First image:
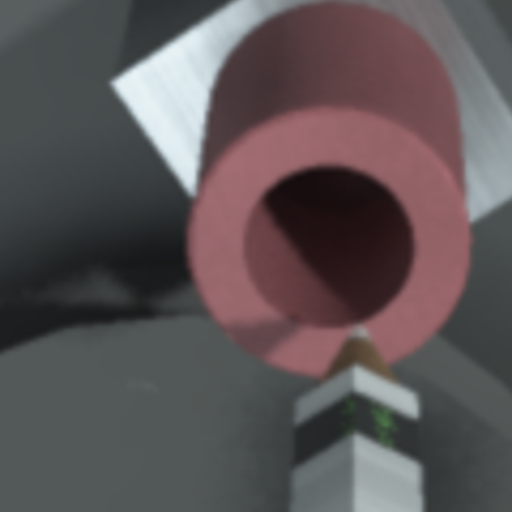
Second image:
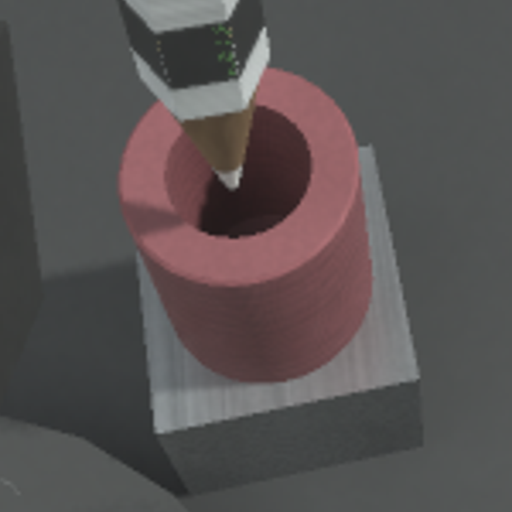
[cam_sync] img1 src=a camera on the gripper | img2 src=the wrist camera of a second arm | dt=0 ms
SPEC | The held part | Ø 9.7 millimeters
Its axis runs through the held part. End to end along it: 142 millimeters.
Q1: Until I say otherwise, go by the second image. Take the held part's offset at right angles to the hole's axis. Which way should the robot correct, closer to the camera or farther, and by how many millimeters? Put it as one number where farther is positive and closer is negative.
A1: +4.5 mm
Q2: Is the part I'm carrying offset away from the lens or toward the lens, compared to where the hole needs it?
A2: It's offset toward the lens.
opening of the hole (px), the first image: (329, 247)
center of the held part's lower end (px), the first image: (358, 331)
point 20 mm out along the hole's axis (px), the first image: (325, 351)
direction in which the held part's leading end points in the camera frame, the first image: [0.00, -0.52, 0.86]
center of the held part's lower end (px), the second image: (232, 183)
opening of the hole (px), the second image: (238, 169)
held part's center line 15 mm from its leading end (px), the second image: (212, 96)
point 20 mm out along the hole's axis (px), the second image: (208, 61)
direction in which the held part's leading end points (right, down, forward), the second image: [-0.01, 0.57, 0.82]
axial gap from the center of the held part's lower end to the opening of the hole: 6.8 mm
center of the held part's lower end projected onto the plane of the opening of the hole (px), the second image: (242, 216)
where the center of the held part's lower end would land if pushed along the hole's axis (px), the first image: (358, 297)
